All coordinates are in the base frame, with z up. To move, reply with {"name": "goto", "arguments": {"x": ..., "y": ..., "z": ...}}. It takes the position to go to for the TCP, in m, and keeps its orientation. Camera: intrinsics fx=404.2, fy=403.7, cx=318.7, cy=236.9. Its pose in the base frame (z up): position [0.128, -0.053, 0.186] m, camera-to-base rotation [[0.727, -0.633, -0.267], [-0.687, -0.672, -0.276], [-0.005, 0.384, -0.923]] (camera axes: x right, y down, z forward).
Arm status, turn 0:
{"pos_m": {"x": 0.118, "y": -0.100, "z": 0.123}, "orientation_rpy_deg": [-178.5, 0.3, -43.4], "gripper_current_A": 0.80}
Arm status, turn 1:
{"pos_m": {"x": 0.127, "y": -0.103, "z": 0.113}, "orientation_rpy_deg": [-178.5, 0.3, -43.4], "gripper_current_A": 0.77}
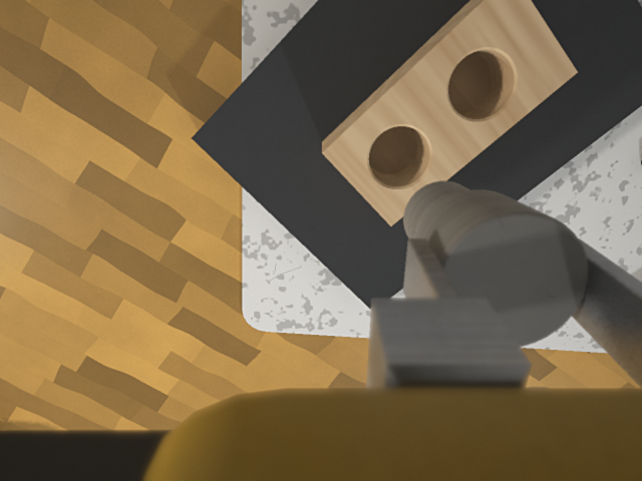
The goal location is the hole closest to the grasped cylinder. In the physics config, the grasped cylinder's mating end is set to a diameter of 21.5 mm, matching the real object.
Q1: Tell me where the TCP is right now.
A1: {"x": 0.127, "y": -0.103, "z": 0.113}

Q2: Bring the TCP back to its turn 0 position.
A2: {"name": "goto", "arguments": {"x": 0.118, "y": -0.100, "z": 0.123}}
